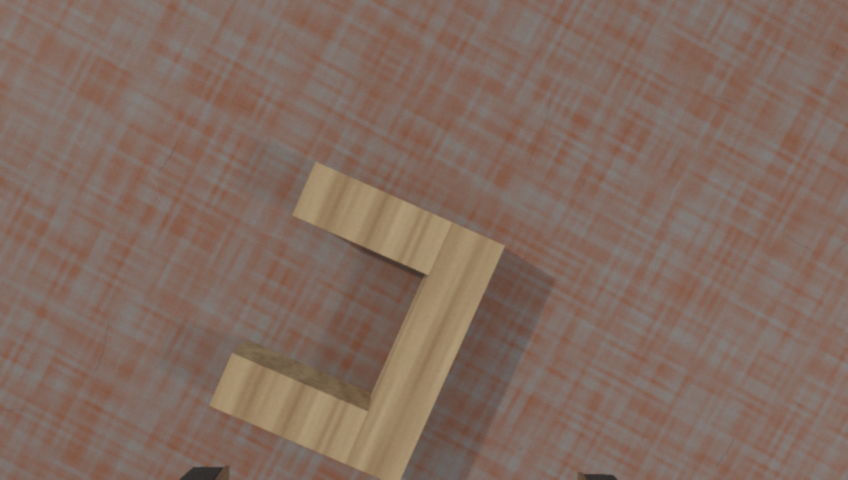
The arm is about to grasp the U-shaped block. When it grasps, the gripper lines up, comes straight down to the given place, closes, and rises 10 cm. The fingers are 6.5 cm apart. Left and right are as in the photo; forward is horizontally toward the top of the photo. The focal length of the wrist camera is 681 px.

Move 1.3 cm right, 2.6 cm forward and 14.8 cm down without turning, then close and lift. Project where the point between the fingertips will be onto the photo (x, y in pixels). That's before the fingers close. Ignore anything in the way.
[440, 271]

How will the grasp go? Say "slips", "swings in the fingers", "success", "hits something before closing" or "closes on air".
success

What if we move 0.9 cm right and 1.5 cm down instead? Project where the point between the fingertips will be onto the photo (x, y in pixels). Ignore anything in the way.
[450, 450]

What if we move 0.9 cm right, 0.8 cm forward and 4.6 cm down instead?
[440, 376]
